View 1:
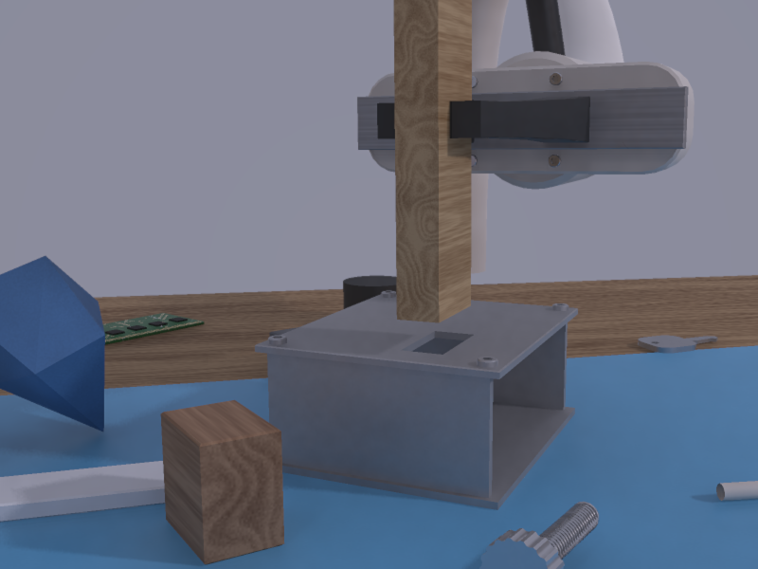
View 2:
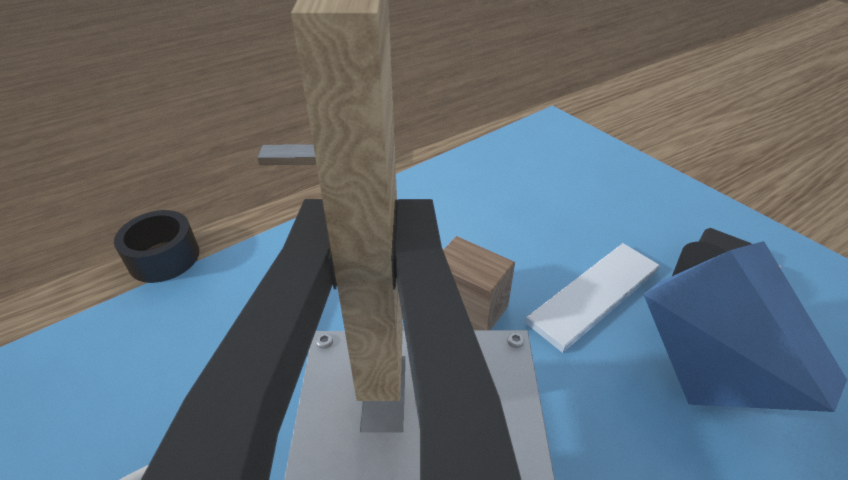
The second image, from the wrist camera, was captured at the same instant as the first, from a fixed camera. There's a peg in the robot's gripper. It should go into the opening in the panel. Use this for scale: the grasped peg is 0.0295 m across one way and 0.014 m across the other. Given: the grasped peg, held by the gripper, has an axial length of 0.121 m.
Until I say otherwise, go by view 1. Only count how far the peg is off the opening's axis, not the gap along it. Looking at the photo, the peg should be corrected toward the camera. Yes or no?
No
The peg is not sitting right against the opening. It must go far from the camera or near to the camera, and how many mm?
Far from the camera, by 4.8 mm.
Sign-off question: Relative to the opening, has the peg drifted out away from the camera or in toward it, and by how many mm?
In toward the camera, 4.8 mm
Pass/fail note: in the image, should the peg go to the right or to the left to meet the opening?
To the right
